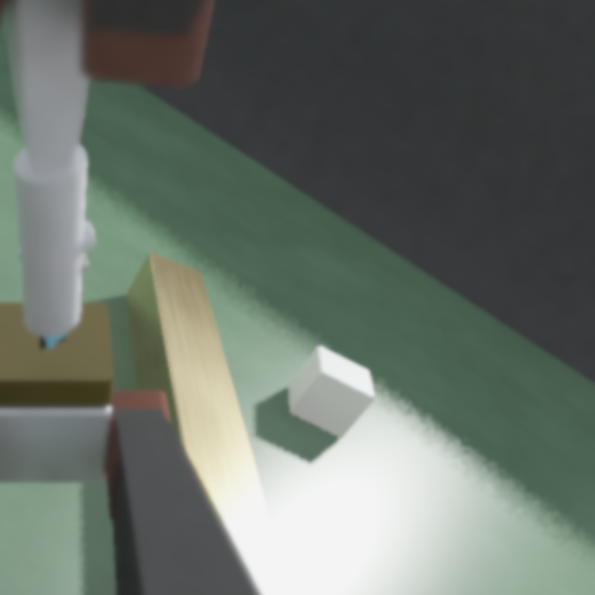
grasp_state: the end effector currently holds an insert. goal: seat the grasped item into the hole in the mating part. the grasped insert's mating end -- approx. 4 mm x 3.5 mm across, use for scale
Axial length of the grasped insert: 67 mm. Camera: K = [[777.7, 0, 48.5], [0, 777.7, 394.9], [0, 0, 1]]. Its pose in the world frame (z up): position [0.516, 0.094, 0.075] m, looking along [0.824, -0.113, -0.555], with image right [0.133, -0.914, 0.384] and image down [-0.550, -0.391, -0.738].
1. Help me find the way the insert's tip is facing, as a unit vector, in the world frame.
[0.49, -0.29, -0.83]

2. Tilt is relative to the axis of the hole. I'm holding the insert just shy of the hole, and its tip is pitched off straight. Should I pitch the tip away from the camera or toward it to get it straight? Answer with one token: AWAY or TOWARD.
TOWARD

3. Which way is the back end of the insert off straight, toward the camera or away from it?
Toward the camera, by 18°.

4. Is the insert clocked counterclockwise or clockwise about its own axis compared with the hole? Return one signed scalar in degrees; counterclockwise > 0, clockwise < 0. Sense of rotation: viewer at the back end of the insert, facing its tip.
+18

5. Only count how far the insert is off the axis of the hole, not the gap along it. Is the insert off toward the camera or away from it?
toward

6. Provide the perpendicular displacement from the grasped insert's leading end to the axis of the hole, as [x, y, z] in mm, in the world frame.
[4.0, 1.3, 0.4]

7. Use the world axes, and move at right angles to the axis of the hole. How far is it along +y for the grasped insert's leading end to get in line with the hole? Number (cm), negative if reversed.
+0.13

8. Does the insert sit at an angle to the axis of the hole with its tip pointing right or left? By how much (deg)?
right, 1°
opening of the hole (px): x=48, y=339
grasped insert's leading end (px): x=52, y=336
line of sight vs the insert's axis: 31°
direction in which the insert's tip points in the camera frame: [0.01, 0.45, 0.89]
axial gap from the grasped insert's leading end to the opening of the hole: 0.42 cm
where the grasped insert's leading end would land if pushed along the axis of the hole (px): x=52, y=358
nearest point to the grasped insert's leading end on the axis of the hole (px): x=48, y=316
